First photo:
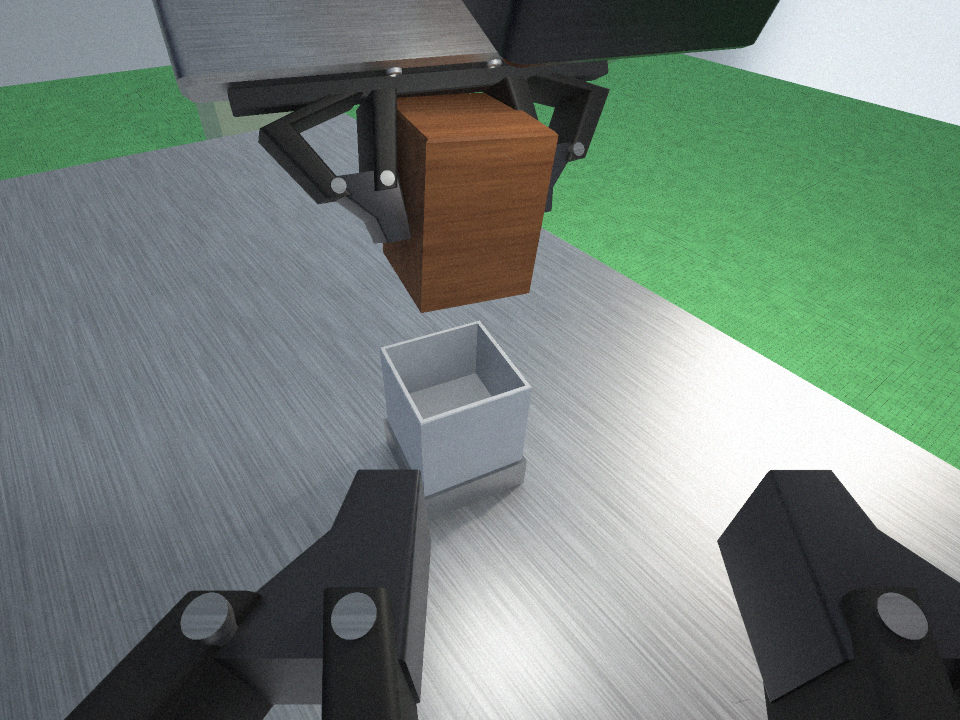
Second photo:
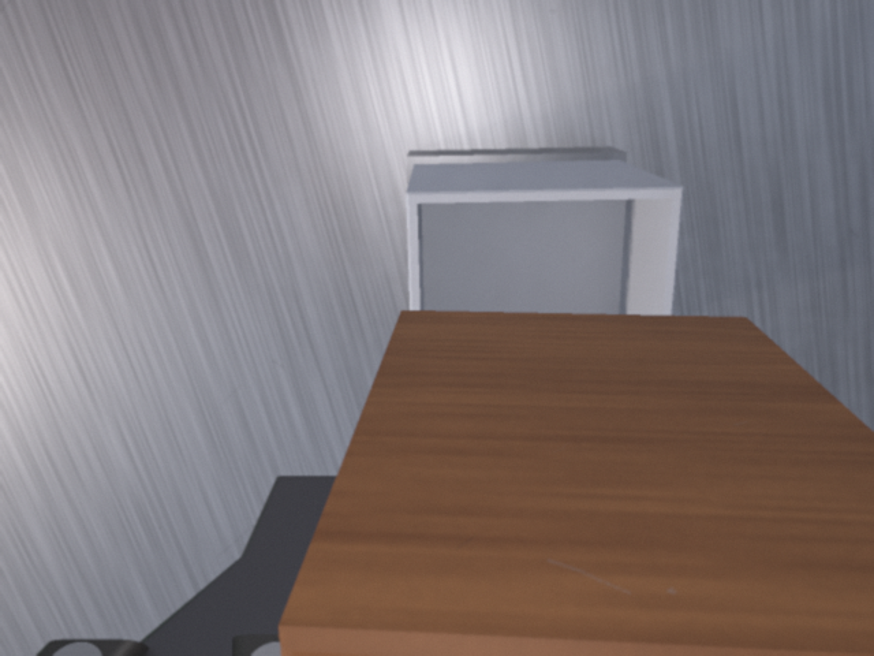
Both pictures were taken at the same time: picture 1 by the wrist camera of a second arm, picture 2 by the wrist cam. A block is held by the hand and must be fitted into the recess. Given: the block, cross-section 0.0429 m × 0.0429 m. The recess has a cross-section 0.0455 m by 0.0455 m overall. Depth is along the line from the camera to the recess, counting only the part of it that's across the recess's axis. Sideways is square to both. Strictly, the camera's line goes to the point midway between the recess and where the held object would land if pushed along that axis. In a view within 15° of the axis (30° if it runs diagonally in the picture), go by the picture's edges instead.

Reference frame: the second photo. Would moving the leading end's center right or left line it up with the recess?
right

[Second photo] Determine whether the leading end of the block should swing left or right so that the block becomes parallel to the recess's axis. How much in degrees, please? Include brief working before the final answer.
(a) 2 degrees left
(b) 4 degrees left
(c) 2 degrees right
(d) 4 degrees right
Leading end at x=561, y=462
30 mm back along its center line: x=590, y=614
If it were straight, that would be at x=611, y=615
The difference has a component of 19.5 px left
At about 10.36 px/mm, that's 19.5 / 10.36 = 1.9 mm
Its rear end leans asin(1.9 / 30) = 4° that way, so its leading end points right
=> b

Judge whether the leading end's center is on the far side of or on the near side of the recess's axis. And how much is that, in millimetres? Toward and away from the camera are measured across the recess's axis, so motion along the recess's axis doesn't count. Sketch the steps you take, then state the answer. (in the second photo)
The second photo: leading end at x=561, y=462, recess at x=541, y=322
The first photo: leading end at x=453, y=273, recess at x=453, y=366
Let g be the gap along the axis, d the offset away from the second photo's camera, and s the offset to the right in the second photo
s ≈ -4.9 mm
In the second photo it looks 18.5 mm out along the axis: 0.34 g + 0.94 d + 0.05 s = 18.5
In the first photo it looks 35.7 mm out along the axis: 0.73 g + 0.48 d - 0.48 s = 35.7
Solving: g = 42.7 mm, d = 4.5 mm
=> 4.5 mm to the far side

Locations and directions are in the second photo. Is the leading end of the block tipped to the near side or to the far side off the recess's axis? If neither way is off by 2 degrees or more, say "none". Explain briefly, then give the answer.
If it were straight, the block would be seen about 30° from end-on
It's seen about 29° from end-on
Its rear end leans 30 - 29 = 1° to the near side, so its leading end points to the far side
=> none

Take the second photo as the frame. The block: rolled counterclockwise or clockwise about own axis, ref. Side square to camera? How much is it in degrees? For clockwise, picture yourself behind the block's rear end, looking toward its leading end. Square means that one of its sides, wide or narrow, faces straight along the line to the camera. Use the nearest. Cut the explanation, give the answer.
13 degrees clockwise

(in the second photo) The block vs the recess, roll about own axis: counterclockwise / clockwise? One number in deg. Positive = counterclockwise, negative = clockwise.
-1

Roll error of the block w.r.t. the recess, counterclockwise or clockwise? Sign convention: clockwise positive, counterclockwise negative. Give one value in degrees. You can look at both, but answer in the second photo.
1
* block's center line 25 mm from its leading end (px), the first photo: x=458, y=213
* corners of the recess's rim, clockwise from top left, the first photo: x=384, y=348, x=477, y=323, x=525, y=385, x=423, y=419
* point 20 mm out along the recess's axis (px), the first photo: x=453, y=330
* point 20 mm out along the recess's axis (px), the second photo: x=558, y=360
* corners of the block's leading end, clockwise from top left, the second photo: x=408, y=314, x=736, y=321, x=698, y=595, x=412, y=582
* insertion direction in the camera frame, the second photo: [0.00, -0.32, 0.95]
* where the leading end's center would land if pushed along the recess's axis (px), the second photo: x=525, y=352
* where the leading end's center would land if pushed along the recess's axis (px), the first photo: x=453, y=356

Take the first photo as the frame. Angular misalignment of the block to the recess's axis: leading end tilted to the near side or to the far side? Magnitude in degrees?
1 degree to the near side
